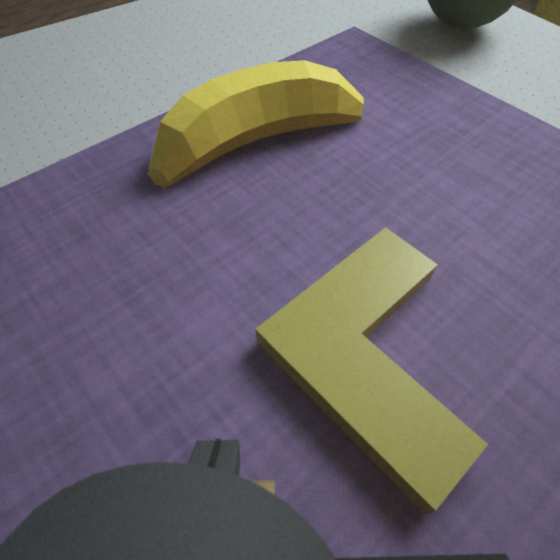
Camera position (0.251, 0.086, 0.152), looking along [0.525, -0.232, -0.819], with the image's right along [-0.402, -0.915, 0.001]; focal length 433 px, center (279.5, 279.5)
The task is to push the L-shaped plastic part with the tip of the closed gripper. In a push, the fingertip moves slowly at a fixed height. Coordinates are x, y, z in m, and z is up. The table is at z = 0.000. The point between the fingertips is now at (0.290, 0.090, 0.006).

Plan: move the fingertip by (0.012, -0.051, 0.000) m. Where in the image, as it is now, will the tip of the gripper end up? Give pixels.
(341, 363)

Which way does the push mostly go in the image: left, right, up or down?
right

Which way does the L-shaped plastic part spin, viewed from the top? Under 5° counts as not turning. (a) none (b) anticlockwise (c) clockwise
a

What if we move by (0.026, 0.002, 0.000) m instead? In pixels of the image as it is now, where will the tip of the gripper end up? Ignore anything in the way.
(188, 386)

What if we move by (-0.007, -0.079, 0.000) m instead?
(437, 379)

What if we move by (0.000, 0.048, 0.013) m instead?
(42, 517)

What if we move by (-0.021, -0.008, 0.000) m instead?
(266, 509)
